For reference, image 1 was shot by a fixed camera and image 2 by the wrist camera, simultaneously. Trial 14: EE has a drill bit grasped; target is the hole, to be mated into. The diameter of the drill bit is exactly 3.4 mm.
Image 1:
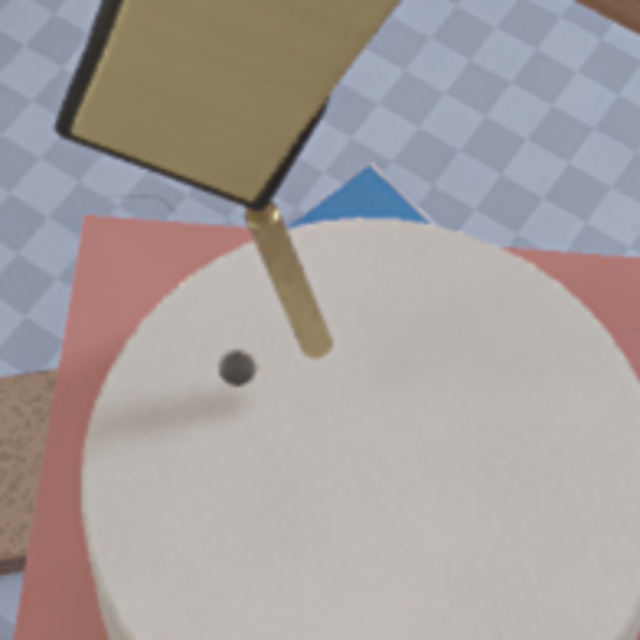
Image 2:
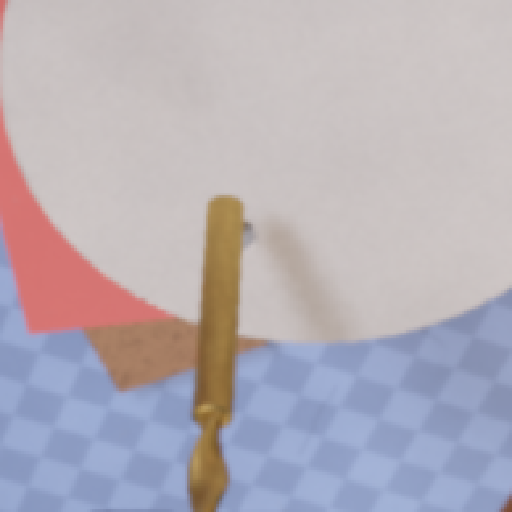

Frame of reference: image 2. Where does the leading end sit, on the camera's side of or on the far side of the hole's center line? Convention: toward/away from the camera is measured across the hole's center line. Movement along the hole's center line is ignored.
camera's side

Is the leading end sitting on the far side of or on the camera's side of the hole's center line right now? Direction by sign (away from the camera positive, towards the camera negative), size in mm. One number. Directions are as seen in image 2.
-8.4

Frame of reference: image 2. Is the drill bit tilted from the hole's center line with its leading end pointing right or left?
right

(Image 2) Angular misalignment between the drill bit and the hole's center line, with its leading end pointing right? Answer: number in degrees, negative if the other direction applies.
+3

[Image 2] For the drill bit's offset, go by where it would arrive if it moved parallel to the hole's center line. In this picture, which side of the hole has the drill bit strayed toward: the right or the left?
It has strayed toward the left.

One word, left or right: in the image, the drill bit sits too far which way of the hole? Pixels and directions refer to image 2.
left

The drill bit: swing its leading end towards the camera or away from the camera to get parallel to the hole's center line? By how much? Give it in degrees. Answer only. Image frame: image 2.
14° away

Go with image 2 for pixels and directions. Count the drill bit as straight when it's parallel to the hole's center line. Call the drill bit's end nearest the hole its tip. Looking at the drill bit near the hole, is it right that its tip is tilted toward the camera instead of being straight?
Yes
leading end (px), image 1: [317, 346]
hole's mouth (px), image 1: [237, 367]
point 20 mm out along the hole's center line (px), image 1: [230, 274]
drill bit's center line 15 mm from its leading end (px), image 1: [282, 262]
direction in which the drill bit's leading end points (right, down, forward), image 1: [0.24, 0.67, 0.70]
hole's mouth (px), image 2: [234, 236]
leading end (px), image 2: [226, 204]
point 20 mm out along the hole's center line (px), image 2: [235, 370]
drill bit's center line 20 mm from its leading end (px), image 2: [214, 385]
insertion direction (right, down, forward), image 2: [0.02, -0.56, 0.83]
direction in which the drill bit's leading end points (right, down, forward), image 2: [0.06, -0.74, 0.67]
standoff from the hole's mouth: 7.1 mm
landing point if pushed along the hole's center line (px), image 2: [226, 162]
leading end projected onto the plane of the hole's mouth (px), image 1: [318, 377]

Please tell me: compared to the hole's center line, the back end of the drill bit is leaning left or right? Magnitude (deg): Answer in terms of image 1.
12° left

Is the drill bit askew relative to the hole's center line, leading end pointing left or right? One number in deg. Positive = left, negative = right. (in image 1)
-12
